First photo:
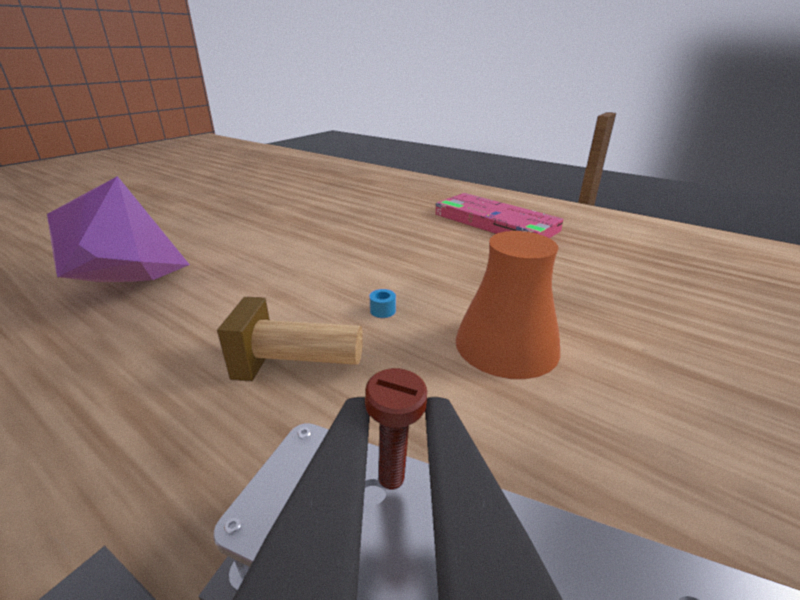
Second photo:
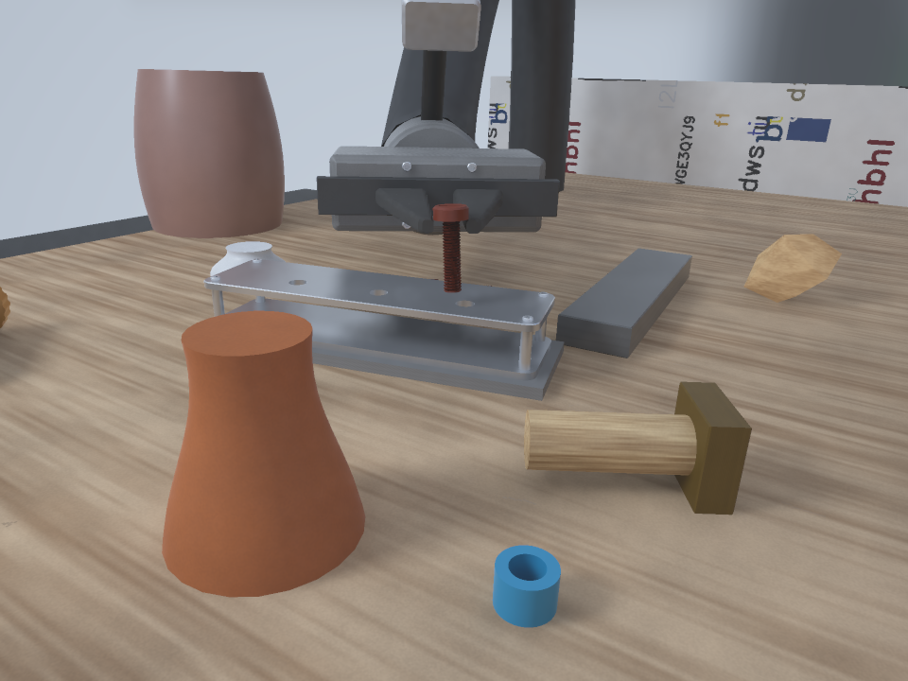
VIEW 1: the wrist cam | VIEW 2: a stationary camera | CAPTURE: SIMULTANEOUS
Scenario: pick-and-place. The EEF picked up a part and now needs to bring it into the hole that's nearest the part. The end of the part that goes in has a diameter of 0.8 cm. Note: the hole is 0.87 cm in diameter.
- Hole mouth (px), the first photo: (372, 491)
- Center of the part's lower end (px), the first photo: (391, 478)
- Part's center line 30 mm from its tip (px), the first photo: (395, 407)
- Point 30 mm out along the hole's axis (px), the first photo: (368, 420)
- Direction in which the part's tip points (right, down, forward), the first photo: [-0.04, 0.83, 0.56]
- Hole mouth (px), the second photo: (465, 303)
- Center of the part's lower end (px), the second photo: (452, 290)
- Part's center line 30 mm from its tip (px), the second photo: (451, 222)
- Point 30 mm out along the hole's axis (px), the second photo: (467, 237)
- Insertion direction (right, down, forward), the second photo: [-0.03, 0.93, 0.37]
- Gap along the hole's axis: 6 mm
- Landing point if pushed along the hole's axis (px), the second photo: (452, 303)
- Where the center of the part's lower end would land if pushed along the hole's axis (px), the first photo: (391, 491)

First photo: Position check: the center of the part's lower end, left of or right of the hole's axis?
Right

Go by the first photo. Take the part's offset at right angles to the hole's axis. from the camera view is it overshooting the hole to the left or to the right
to the right

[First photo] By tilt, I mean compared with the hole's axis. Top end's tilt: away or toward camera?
toward

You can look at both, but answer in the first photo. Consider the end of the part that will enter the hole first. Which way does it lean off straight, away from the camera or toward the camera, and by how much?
Away from the camera, 3°

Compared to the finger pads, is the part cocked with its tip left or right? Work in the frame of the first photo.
Left

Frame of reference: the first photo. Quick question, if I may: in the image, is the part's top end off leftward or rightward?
It is off 2° rightward.

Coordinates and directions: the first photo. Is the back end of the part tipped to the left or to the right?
right
